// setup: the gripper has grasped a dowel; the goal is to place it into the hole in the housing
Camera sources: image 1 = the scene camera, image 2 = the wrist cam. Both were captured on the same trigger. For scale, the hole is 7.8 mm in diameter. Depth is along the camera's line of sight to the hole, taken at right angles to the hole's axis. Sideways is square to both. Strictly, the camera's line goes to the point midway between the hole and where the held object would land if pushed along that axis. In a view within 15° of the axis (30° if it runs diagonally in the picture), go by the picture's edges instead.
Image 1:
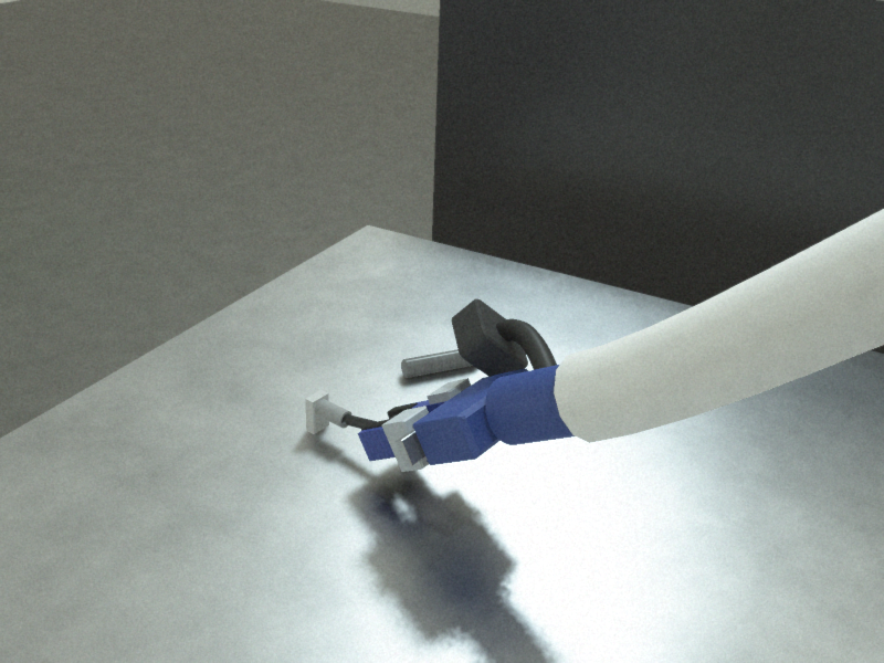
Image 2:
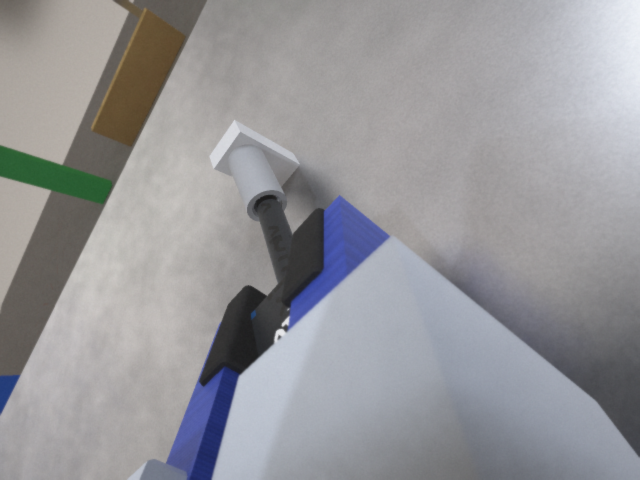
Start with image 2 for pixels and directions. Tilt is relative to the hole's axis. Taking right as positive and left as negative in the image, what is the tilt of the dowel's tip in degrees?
3°
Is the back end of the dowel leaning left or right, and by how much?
Left, 3°
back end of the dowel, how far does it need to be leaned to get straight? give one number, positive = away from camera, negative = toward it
+10°
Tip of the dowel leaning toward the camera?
No
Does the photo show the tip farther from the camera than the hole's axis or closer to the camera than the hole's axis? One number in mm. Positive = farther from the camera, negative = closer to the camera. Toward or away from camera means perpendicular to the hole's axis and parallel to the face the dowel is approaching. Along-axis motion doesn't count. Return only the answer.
-0.7
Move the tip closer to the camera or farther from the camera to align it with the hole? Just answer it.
Farther
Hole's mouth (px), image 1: [346, 419]
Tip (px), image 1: [348, 420]
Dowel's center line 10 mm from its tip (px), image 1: [360, 422]
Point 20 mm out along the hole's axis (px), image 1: [367, 430]
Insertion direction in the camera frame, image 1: [-0.79, -0.31, 0.53]
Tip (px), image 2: [269, 209]
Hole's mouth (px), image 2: [267, 206]
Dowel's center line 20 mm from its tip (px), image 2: [284, 254]
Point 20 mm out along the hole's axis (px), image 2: [290, 256]
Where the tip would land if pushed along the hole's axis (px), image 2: [267, 204]
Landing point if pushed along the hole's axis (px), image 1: [346, 418]
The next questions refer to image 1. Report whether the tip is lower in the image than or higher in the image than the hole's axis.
Higher
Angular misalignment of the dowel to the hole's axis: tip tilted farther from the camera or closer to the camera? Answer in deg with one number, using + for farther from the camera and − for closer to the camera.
5
